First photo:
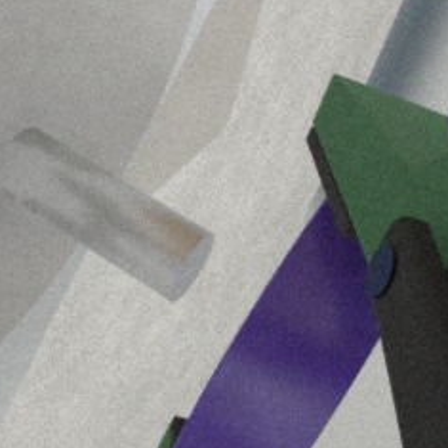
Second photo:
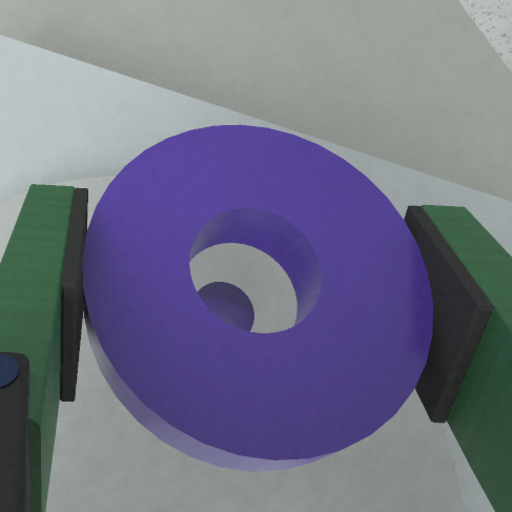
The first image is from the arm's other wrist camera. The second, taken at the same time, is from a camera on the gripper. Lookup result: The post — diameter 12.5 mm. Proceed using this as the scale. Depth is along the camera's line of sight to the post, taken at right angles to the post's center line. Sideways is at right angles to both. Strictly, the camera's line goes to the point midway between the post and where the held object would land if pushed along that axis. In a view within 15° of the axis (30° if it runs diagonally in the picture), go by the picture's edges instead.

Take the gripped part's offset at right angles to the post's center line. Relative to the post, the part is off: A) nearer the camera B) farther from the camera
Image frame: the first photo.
A
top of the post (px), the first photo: (192, 268)
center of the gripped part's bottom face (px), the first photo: (269, 324)
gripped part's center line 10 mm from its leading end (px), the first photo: (327, 359)
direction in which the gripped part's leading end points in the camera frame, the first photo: [-0.81, -0.48, 0.33]
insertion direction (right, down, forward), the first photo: [-0.81, -0.48, 0.33]
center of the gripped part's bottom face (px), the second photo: (237, 297)
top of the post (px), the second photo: (222, 311)
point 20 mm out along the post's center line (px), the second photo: (242, 274)
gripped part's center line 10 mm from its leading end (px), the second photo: (249, 276)
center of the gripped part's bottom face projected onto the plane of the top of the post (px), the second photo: (223, 323)
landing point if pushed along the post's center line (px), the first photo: (186, 273)
